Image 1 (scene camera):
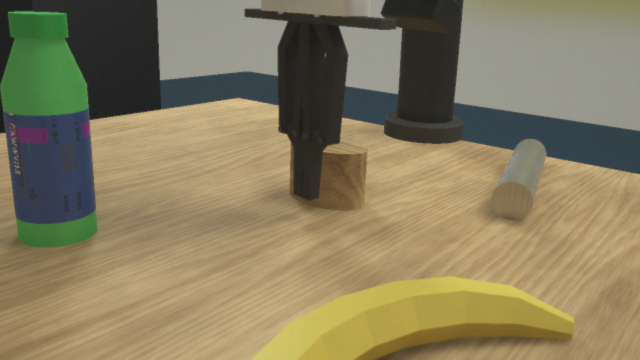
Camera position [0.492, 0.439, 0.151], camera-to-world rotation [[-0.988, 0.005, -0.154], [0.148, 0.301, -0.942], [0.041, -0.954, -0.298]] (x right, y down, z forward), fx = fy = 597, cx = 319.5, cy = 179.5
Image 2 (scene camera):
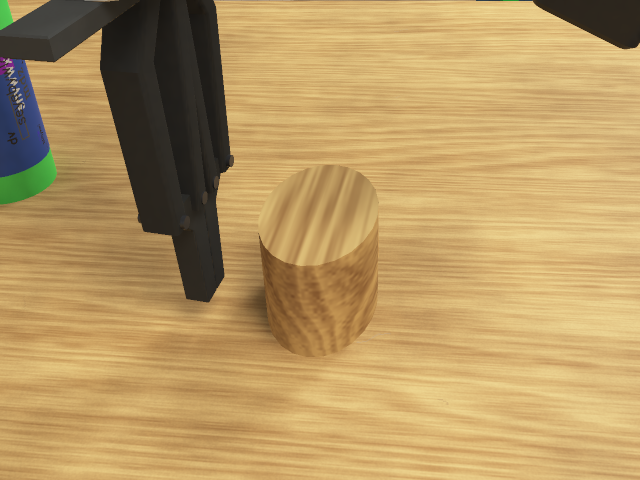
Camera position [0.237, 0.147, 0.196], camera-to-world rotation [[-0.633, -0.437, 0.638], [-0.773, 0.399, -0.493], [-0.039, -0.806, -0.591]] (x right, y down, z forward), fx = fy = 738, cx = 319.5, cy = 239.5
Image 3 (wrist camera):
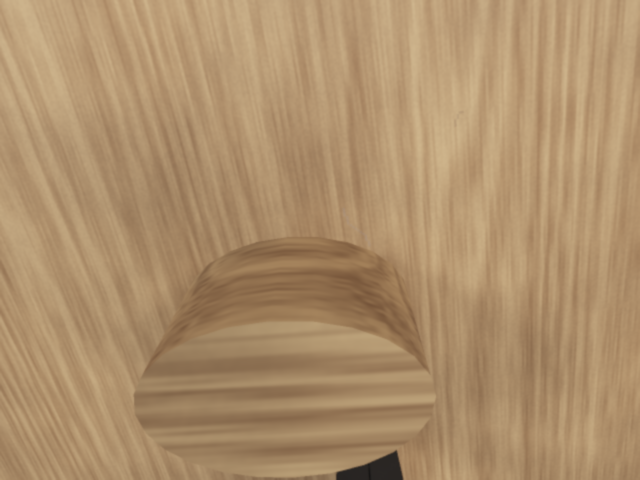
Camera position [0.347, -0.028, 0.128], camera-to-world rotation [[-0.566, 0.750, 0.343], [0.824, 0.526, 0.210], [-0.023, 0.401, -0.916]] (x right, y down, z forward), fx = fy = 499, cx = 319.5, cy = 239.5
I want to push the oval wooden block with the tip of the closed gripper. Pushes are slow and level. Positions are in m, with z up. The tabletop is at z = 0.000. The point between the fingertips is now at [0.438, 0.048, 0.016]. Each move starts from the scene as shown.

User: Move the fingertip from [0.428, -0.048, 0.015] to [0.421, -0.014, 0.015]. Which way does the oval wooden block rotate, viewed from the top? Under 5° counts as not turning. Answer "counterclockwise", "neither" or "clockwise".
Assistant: neither

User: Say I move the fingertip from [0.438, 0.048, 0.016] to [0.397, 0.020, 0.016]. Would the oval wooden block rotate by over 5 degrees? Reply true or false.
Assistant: true

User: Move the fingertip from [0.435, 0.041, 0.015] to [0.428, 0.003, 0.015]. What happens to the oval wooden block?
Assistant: It slides, and turns clockwise by about 30° (seen from above).

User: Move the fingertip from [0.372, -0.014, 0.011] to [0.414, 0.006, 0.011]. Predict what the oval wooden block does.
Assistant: It slides along with almost no turn.

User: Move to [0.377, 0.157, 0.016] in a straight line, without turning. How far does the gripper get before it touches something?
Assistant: All the way
